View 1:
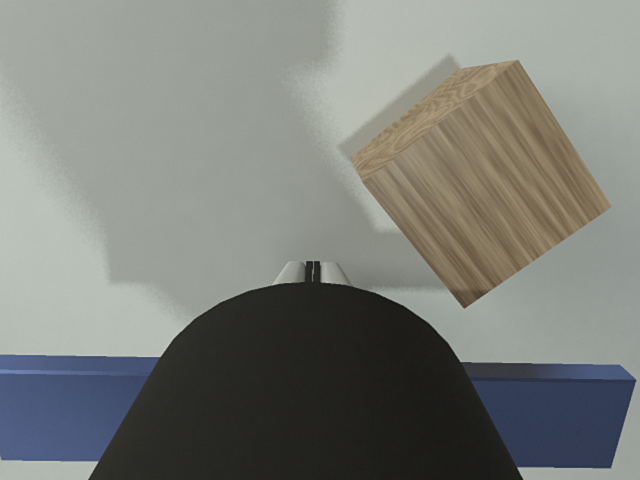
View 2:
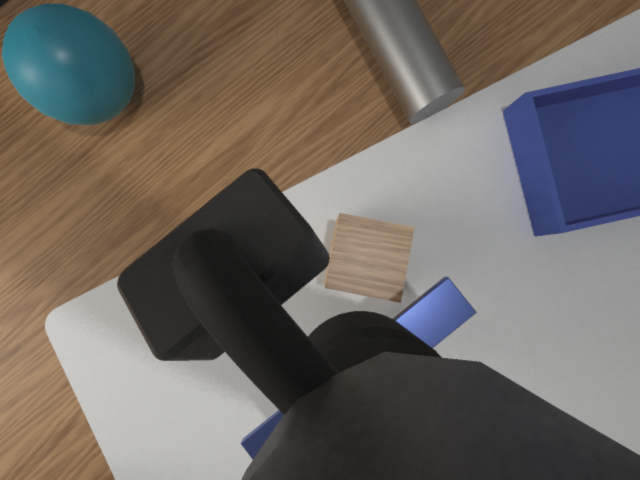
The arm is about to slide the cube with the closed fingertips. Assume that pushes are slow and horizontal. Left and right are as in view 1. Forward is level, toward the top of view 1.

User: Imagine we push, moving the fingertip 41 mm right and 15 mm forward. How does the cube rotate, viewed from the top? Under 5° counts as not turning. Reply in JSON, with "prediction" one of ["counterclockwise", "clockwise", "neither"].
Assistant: {"prediction": "counterclockwise"}

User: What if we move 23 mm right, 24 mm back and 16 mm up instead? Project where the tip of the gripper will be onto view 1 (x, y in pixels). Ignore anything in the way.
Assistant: [384, 369]
